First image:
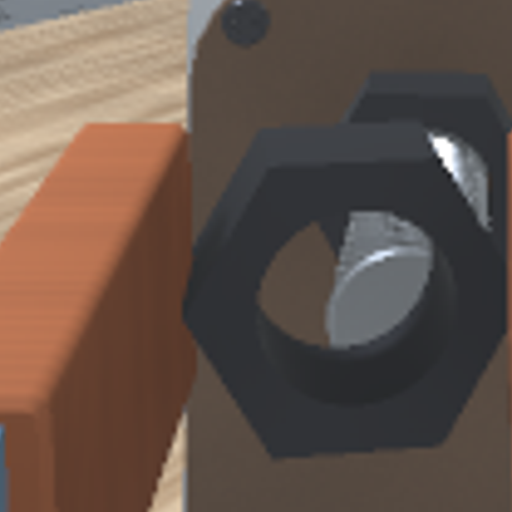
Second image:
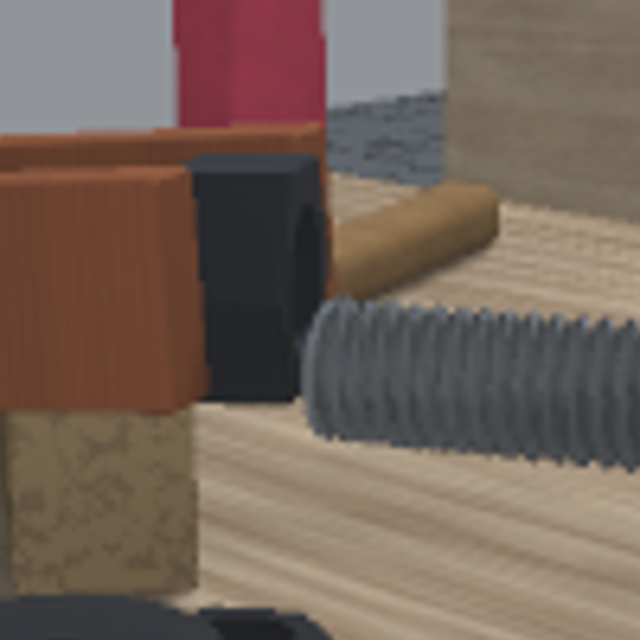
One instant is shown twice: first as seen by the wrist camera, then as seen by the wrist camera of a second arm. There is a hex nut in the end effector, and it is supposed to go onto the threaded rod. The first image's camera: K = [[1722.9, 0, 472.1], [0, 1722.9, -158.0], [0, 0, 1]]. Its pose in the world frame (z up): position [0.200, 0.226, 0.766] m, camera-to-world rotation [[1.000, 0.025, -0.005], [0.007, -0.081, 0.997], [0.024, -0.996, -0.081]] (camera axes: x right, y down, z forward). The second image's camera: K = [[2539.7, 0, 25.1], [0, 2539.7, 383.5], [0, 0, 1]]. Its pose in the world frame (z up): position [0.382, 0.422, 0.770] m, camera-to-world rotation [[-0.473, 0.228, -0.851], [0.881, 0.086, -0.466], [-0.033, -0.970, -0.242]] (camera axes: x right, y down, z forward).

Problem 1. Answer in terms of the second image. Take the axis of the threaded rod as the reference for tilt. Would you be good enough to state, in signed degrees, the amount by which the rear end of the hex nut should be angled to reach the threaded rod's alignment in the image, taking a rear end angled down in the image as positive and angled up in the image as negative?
-3°
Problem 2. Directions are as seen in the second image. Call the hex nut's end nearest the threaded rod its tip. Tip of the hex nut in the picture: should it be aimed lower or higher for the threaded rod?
lower
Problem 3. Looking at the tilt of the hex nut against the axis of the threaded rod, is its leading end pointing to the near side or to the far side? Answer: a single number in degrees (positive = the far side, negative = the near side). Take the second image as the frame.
11
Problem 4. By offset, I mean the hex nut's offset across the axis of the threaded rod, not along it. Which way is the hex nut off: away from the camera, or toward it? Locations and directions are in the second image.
away
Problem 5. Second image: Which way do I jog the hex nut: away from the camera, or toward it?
toward
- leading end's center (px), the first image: x=340, y=257
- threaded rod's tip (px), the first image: x=406, y=327
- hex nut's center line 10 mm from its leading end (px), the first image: x=357, y=307
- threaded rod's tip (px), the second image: x=326, y=368
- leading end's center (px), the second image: x=306, y=279
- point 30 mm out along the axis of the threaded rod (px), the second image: x=2, y=339
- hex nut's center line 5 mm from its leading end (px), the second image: x=247, y=277
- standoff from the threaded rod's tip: 3.6 mm
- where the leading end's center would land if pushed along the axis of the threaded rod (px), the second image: x=347, y=282
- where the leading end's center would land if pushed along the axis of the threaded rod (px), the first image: x=344, y=241
